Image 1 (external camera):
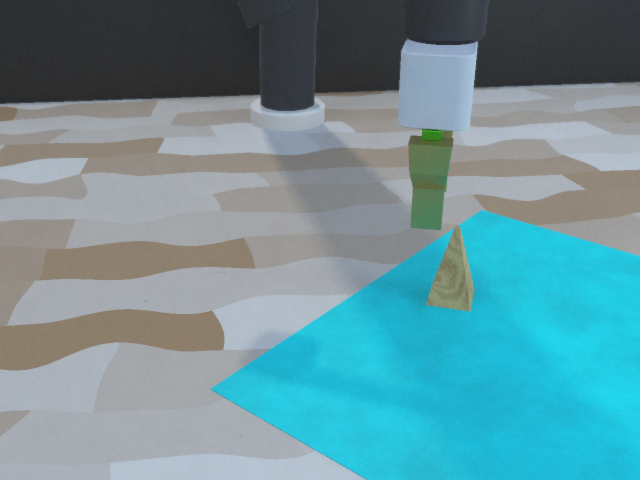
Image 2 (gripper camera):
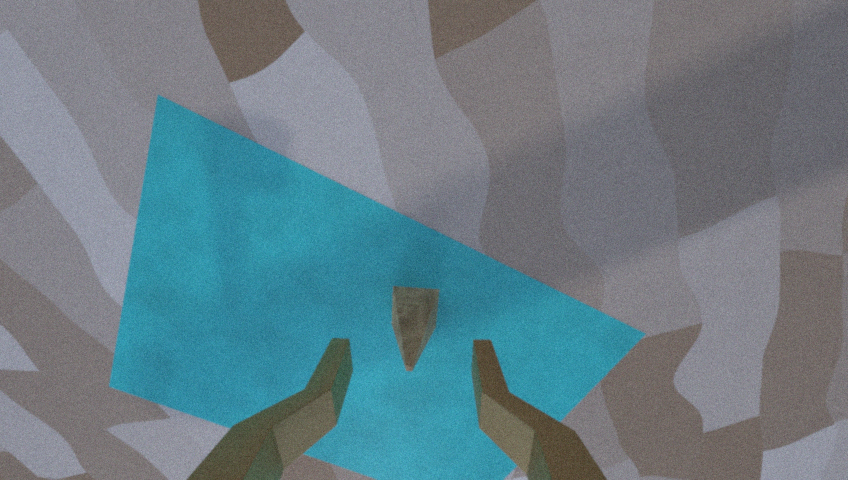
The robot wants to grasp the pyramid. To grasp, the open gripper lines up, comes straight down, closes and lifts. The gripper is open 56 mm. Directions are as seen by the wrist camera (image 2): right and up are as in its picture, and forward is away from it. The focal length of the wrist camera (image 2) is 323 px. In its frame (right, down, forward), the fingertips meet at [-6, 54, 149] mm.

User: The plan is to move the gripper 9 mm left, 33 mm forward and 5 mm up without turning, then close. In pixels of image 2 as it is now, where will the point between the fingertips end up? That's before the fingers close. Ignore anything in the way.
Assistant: [397, 325]

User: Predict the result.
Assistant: It's held firmly, and lifts cleanly.

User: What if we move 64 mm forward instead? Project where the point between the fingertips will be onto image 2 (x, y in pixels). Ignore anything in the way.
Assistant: [415, 321]

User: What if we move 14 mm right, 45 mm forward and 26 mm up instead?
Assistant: [436, 286]

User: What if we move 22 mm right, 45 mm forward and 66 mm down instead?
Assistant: [451, 439]
